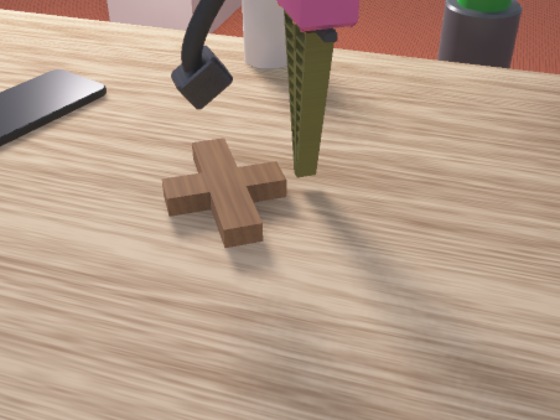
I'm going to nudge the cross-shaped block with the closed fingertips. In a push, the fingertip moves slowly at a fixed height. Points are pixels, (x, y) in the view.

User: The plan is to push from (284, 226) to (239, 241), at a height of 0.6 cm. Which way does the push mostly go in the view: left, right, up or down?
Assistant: left

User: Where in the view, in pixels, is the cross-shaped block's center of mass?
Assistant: (224, 188)

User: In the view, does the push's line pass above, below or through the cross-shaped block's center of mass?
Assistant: Below it

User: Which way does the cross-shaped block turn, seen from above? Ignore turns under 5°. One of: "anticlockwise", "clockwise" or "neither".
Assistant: clockwise
